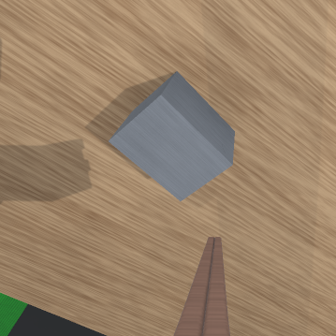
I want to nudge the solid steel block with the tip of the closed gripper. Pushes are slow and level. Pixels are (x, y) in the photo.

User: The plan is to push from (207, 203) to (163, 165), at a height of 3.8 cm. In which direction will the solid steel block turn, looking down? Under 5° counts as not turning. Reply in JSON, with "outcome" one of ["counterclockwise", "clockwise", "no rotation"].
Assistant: {"outcome": "clockwise"}
